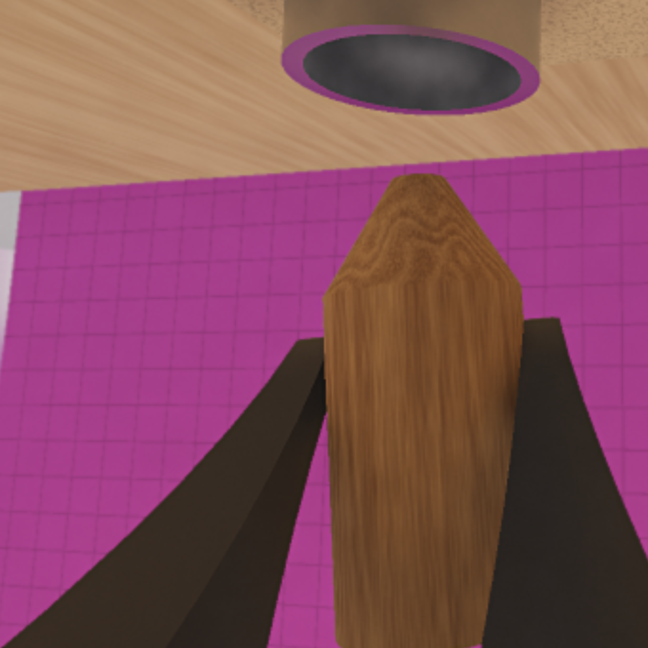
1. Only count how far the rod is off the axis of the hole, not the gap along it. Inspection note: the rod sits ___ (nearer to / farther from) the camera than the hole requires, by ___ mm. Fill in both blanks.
Farther from, 12.9 mm

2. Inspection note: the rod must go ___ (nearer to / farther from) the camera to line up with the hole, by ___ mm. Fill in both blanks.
Nearer to, 12.9 mm

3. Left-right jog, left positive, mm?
0.9 mm

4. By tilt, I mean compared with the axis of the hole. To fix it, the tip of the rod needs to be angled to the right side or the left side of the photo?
It needs to be angled to the right side.

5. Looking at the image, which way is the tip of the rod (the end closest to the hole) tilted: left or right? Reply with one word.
left
